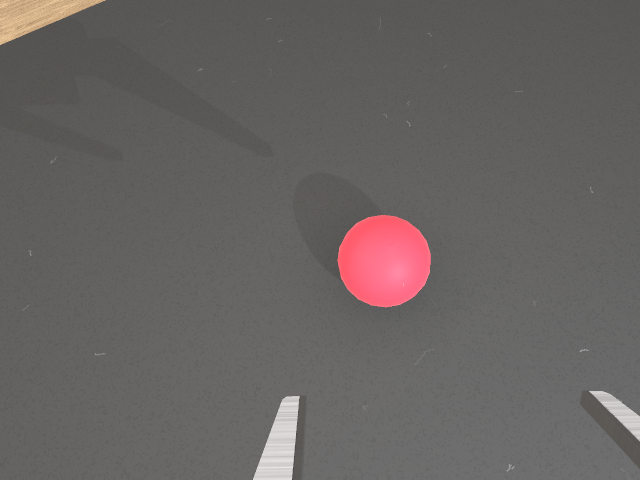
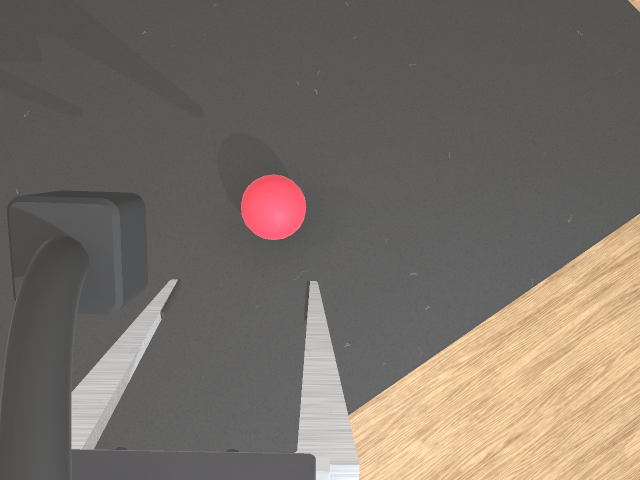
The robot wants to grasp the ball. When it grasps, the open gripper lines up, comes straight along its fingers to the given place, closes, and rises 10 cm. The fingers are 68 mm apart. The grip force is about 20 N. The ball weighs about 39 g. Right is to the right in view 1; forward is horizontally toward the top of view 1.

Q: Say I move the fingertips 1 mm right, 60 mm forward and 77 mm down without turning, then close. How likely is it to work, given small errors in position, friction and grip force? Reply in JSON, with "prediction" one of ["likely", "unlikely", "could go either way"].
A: {"prediction": "unlikely"}

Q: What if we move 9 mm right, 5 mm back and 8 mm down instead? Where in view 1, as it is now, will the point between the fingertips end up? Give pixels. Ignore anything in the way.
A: (473, 420)

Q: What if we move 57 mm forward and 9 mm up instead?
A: (425, 185)

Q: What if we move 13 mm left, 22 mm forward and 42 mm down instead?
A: (371, 339)

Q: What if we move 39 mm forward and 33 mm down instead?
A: (405, 286)

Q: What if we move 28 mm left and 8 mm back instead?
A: (330, 434)

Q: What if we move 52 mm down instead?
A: (406, 404)
